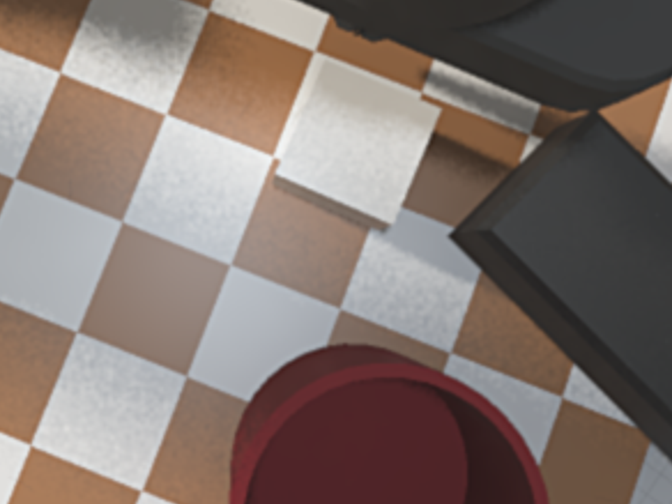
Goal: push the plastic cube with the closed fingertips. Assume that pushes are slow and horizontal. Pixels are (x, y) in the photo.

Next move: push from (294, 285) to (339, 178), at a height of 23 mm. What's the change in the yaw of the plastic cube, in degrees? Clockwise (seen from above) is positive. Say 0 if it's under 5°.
0
